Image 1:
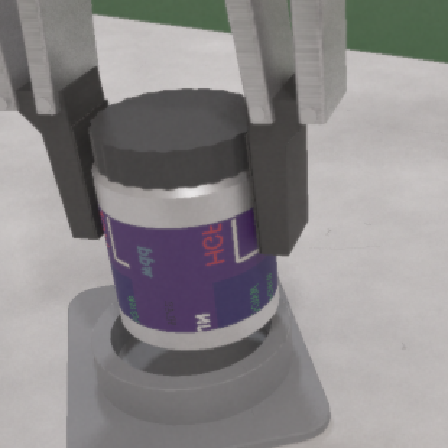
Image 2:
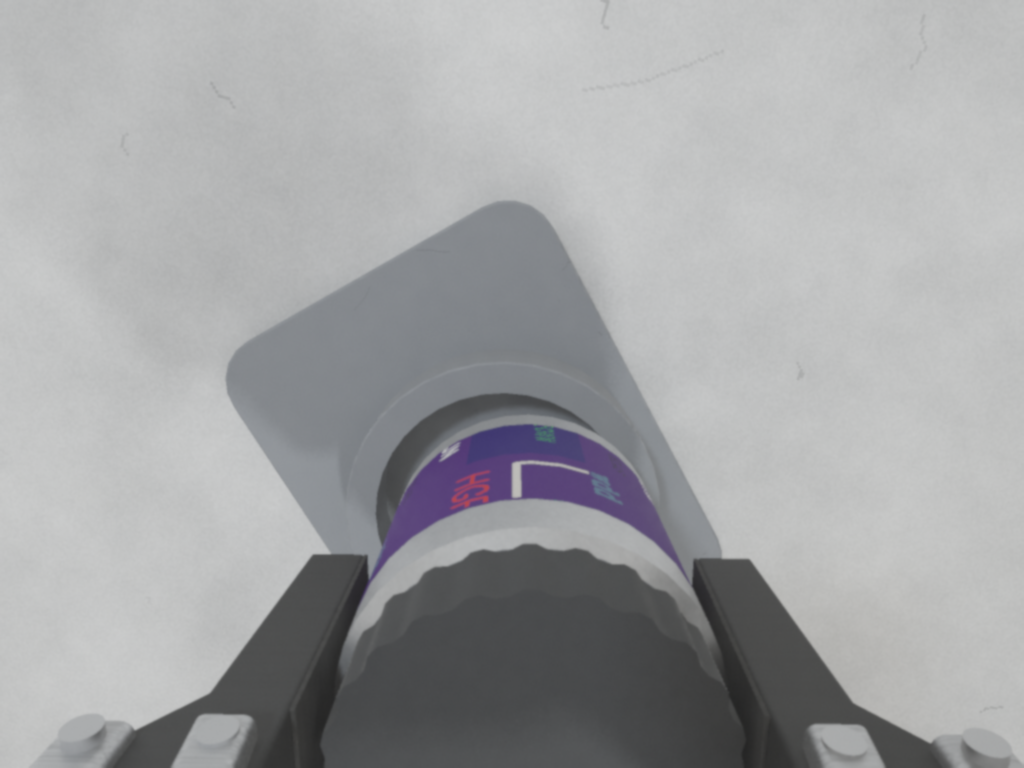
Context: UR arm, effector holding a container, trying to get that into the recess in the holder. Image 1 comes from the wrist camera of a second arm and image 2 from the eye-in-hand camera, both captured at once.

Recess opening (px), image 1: (191, 325)
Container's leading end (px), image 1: (201, 306)
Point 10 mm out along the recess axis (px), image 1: (188, 302)
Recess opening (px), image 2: (502, 516)
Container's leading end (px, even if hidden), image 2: (525, 536)
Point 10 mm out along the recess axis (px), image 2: (502, 535)
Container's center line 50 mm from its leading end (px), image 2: (529, 678)
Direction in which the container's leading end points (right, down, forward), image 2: [0.00, -0.23, 0.97]
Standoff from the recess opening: 9 mm
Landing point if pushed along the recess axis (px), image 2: (524, 518)
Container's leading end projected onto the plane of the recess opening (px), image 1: (204, 327)
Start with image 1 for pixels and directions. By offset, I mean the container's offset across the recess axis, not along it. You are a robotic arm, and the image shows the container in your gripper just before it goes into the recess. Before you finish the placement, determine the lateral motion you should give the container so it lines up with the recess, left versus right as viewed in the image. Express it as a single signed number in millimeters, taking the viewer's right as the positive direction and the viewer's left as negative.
-4 mm
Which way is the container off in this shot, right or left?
It's off to the right.
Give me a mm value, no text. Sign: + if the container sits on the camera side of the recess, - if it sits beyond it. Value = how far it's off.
3
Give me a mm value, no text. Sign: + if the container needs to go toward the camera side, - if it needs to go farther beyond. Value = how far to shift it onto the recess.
-3
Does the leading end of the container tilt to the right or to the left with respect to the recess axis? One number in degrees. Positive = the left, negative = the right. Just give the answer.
0
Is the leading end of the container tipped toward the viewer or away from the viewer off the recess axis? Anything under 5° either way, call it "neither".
neither
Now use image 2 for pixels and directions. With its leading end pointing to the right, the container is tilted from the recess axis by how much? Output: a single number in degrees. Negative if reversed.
0
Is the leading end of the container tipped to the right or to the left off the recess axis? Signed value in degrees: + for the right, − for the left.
0
